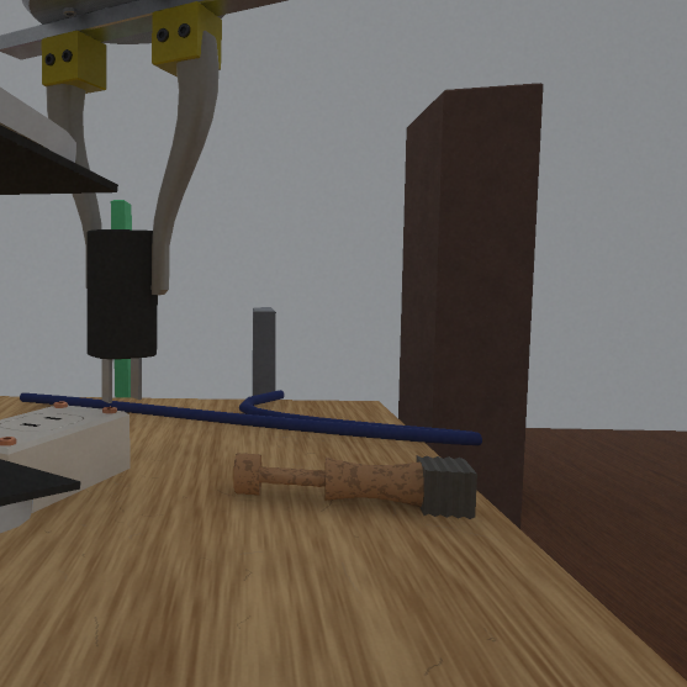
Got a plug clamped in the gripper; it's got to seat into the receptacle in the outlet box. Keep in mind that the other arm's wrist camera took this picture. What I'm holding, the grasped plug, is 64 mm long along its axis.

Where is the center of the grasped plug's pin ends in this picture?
(121, 400)
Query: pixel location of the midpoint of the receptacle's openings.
(41, 421)
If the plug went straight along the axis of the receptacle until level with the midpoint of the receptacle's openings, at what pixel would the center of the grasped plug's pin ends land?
(121, 412)
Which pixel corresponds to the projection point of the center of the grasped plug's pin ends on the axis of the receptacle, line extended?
(41, 408)
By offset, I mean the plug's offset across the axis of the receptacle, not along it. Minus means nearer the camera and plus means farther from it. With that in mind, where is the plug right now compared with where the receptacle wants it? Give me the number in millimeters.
+11.4 mm
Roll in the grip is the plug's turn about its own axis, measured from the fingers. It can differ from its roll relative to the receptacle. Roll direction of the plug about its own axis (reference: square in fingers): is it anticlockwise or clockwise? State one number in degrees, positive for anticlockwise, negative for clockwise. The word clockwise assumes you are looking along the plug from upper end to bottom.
-29
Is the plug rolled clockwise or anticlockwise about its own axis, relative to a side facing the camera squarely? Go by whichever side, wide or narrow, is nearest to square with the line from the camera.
anticlockwise
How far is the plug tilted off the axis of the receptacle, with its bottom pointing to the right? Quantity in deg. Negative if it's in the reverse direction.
-1
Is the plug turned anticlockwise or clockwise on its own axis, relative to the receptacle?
clockwise
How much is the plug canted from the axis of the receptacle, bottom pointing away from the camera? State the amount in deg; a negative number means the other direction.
2
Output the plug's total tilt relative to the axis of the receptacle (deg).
2
